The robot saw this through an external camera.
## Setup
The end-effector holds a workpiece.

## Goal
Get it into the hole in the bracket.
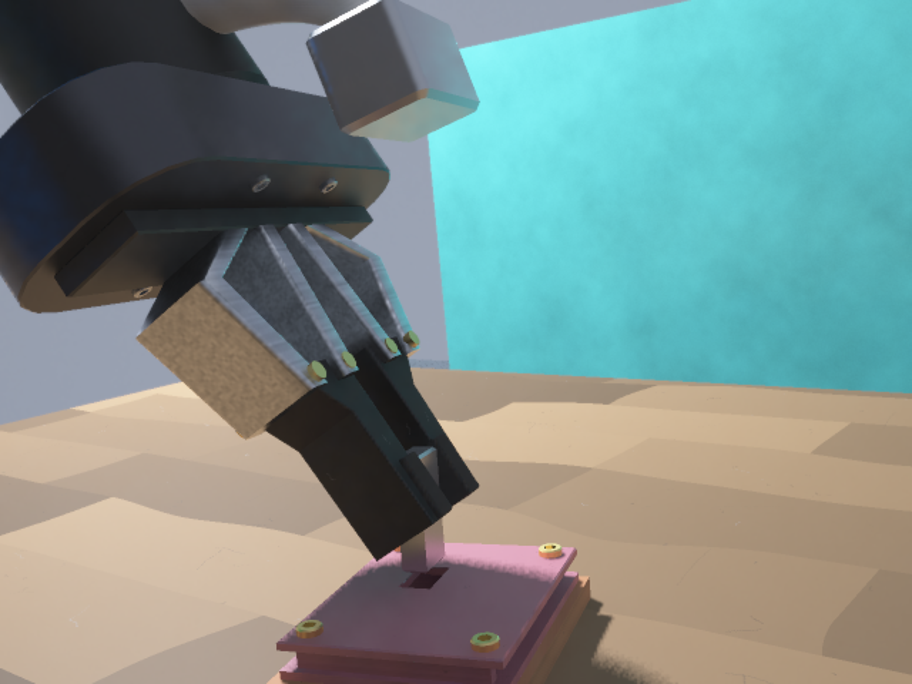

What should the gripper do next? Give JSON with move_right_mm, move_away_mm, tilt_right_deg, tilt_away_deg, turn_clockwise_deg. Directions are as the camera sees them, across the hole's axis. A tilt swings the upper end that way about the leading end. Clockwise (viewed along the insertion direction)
{"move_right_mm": -0.3, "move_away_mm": 0.1, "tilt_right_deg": -1, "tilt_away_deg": -2, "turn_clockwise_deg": 0}
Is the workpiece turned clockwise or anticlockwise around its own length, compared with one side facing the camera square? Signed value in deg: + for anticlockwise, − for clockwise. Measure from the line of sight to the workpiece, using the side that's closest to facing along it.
-24
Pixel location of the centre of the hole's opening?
(424, 577)
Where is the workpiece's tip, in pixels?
(424, 565)
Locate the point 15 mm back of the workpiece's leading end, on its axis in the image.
(419, 506)
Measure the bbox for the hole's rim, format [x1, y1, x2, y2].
[399, 566, 448, 588]
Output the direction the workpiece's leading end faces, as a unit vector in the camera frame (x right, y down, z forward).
[0.08, 0.99, 0.11]
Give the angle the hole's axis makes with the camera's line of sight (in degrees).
69
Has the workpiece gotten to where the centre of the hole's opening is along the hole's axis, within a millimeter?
no
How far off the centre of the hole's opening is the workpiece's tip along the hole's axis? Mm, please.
3 mm
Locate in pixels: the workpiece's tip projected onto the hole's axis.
(423, 565)
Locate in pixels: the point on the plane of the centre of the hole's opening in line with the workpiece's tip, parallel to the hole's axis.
(425, 577)
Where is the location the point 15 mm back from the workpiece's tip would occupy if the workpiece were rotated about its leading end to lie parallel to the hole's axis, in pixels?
(418, 507)
